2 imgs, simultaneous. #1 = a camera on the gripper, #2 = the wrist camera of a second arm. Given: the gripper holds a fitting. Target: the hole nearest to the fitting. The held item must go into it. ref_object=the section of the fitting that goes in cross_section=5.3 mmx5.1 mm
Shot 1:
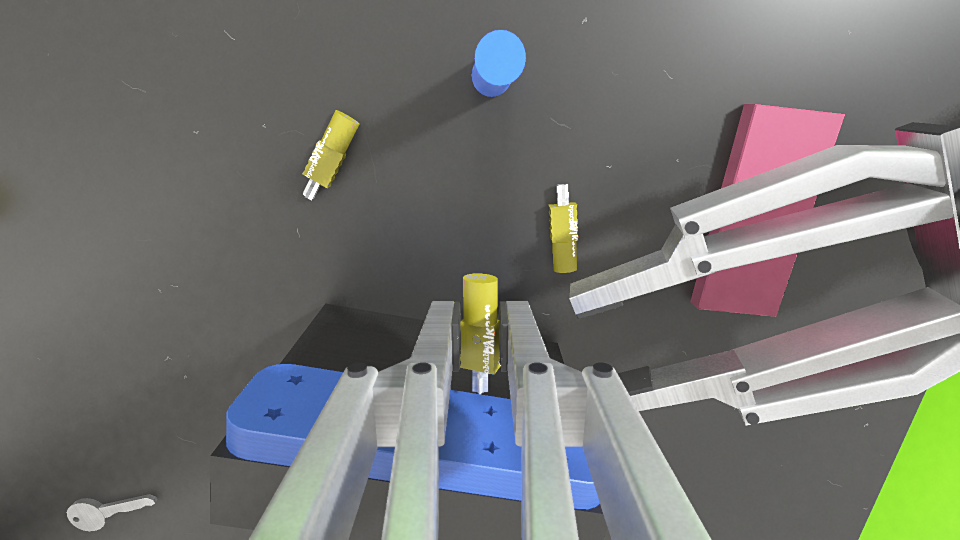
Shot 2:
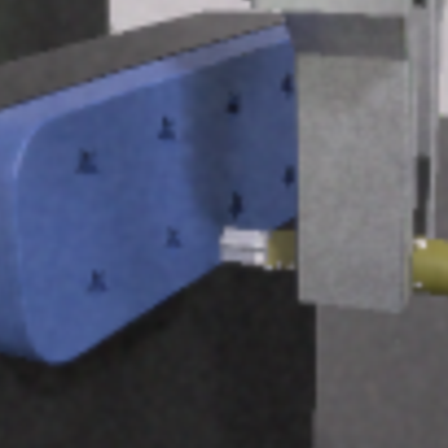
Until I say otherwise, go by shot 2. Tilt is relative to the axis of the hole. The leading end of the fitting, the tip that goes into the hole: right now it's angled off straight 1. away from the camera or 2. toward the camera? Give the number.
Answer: 2
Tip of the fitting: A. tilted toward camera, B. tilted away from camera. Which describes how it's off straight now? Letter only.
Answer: A
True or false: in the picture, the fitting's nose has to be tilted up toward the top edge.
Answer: True
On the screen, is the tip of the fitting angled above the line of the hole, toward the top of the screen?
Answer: No
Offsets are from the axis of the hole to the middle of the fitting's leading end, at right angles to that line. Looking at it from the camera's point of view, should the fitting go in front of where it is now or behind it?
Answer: front
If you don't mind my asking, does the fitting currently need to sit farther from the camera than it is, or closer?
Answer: closer
